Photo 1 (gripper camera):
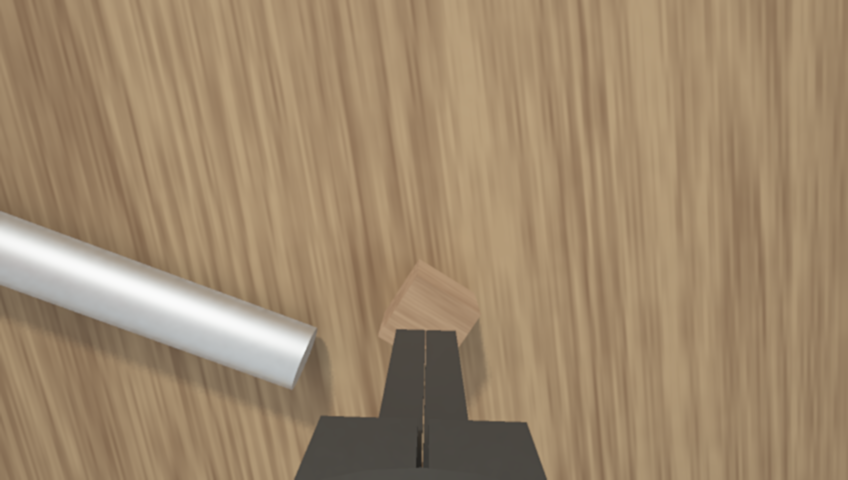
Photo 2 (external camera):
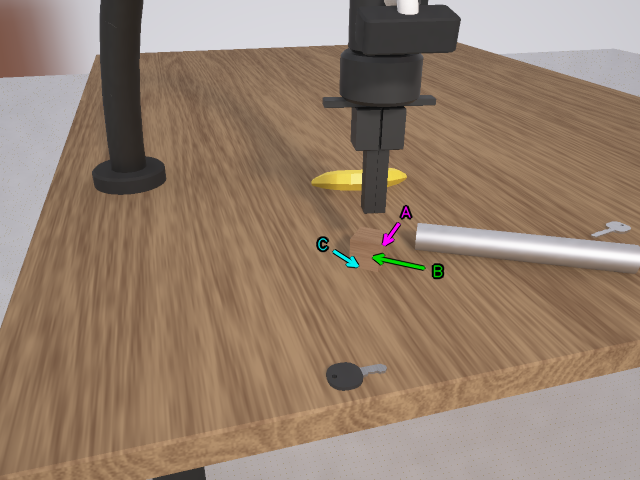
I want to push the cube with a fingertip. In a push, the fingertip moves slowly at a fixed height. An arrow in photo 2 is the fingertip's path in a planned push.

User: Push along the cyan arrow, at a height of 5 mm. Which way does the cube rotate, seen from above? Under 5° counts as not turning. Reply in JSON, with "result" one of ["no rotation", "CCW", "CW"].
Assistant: {"result": "CCW"}
